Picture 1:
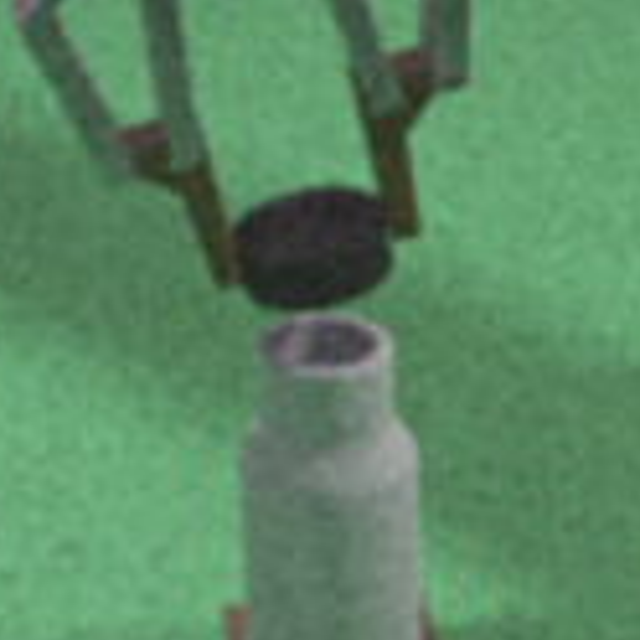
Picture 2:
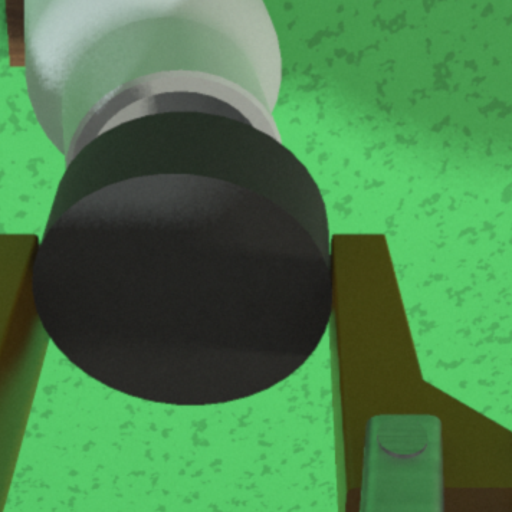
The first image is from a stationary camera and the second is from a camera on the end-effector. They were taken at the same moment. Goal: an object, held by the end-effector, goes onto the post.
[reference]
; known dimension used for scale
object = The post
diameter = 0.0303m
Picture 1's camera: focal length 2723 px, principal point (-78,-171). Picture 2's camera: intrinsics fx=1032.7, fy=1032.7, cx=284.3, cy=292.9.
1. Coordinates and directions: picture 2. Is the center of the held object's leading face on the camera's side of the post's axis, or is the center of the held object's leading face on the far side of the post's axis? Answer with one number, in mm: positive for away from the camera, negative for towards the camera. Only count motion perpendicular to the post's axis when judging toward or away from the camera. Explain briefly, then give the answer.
Picture 2: leading end at (191,231), post at (177,172)
Picture 1: leading end at (319,274), post at (323,343)
Let g be the gap along the axis, d the offset away from picture 2's camera, and s the offset to the right in picture 2
s ≈ 0.1 mm
In picture 2 it looks 7.6 mm out along the axis: 0.54 g + 0.84 d = 7.6
In picture 1 it looks 15.2 mm out along the axis: 0.89 g - 0.44 d + 0.14 s = 15.2
Solving: g = 16.3 mm, d = -1.5 mm
=> -1.5
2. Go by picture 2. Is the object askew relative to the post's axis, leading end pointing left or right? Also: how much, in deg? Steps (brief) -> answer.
Leading end at (191,231)
10 mm back along its center line: (185,281)
If it were straight, that would be at (202,279)
The difference has a component of 16.5 px left
At about 8.46 px/mm, that's 16.5 / 8.46 = 2.0 mm
Its back end leans asin(2.0 / 10) = 12° that way, so its leading end points right
=> right, 12°
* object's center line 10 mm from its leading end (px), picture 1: (309,235)
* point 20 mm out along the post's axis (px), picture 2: (196,257)
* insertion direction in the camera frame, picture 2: [-0.20, -0.62, 0.76]
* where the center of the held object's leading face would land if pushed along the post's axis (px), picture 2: (176,163)
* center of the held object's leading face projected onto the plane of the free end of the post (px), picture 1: (321,340)
